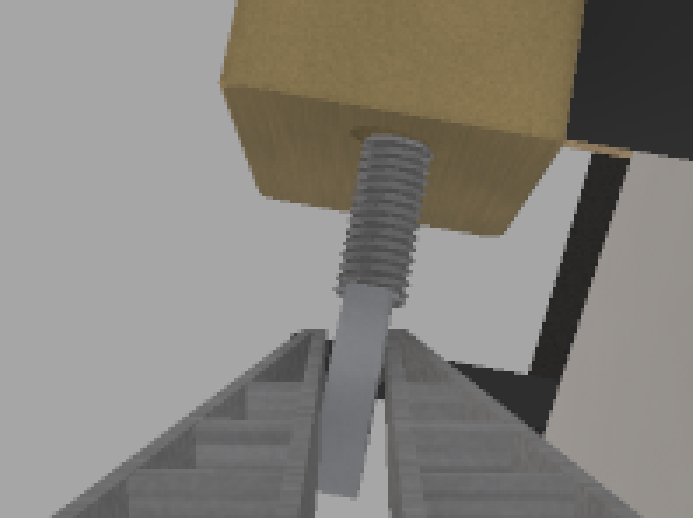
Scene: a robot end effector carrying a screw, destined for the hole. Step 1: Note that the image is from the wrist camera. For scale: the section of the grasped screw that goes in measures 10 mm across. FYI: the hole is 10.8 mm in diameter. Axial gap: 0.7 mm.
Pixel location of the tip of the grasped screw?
x=398, y=145
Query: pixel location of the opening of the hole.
x=389, y=138
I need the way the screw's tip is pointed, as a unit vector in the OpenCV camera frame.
[0.18, -0.95, 0.25]
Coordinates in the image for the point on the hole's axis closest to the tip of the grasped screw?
x=388, y=143
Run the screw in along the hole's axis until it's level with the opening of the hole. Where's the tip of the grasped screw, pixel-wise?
x=399, y=140
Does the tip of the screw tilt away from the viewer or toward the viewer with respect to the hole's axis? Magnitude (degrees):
away, 2 degrees
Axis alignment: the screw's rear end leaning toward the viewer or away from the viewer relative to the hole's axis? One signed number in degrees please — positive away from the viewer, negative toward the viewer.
-2
